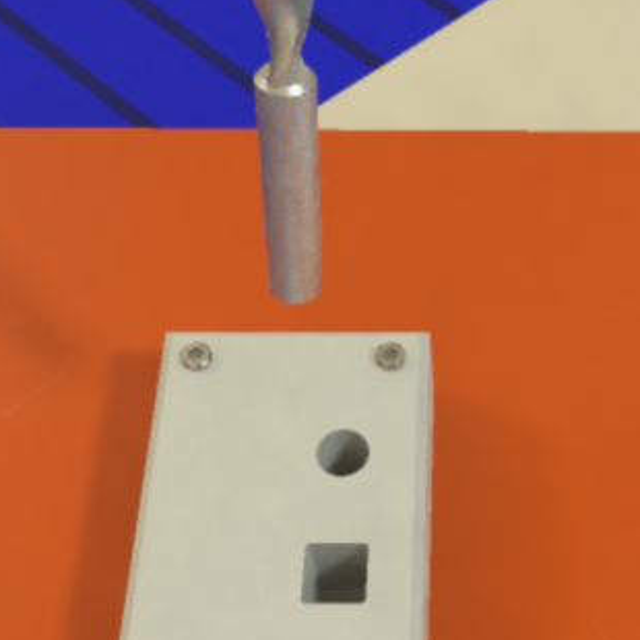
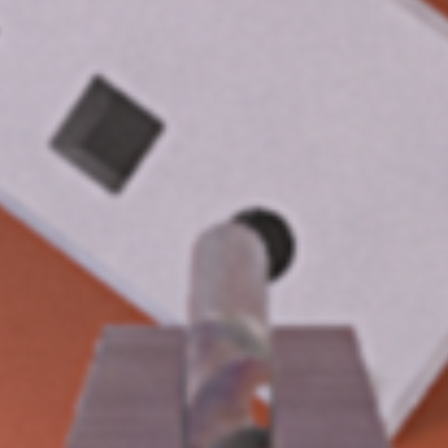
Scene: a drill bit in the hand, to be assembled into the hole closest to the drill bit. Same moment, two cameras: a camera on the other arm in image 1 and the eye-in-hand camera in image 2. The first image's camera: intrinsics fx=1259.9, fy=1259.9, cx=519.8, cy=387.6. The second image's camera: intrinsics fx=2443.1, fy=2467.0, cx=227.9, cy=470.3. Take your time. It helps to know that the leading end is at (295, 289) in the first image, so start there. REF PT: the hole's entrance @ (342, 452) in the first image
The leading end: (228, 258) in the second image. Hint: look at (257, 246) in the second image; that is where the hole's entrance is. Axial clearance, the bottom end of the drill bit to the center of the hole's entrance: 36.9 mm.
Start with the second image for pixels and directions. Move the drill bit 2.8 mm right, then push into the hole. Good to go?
Not yet. That move goes the wrong way. Swing the drill bit's tail end 8 degrees left and 11 degrees up in the image, pivoting on its leading end. Move the drill bit 2.8 mm left. Then push it straight in.
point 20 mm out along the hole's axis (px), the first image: (327, 379)
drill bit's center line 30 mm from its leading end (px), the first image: (284, 60)
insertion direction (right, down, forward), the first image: [-0.02, 0.50, 0.86]
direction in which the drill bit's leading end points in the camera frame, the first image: [-0.09, 0.69, 0.72]
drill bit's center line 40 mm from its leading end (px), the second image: (228, 402)
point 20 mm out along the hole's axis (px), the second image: (225, 254)
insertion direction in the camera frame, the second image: [0.15, -0.12, 0.98]
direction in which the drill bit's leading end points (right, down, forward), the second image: [0.00, -0.31, 0.95]
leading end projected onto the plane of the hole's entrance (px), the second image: (286, 243)
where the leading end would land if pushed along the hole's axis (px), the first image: (330, 439)
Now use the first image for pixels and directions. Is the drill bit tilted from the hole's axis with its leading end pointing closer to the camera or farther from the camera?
closer
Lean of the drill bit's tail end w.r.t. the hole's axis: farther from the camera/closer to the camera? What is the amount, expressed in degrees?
farther, 12 degrees
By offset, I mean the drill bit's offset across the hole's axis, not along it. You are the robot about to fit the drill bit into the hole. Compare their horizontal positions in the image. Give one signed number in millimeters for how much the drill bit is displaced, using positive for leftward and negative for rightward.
+1.3 mm
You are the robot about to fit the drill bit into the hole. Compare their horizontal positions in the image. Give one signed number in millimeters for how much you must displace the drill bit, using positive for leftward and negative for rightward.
-1.3 mm
